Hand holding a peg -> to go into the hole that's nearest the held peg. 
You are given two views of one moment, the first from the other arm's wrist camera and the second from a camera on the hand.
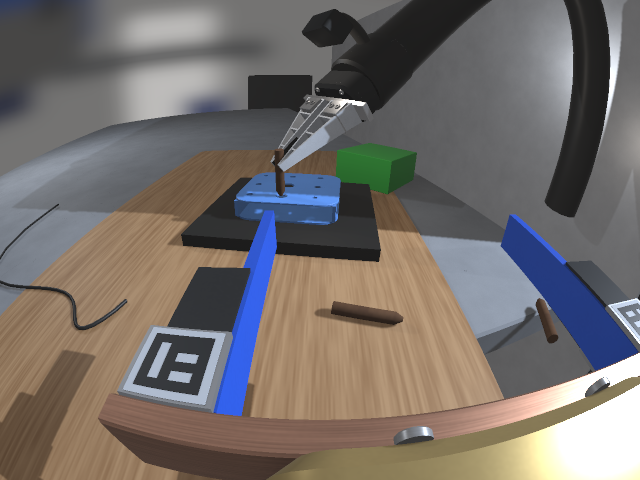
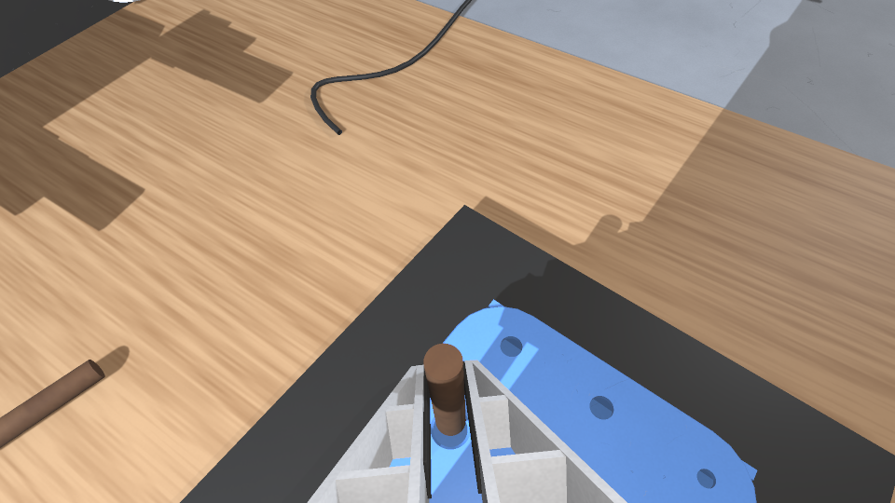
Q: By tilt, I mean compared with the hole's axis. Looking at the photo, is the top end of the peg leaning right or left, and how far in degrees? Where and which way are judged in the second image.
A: Left, 2°
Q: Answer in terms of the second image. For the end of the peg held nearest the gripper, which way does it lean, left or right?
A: left
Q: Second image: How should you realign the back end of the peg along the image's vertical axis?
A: Tilt it down
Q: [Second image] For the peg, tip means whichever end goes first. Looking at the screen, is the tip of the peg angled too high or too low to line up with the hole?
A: Too low
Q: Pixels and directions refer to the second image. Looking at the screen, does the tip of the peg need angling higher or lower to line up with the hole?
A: Higher
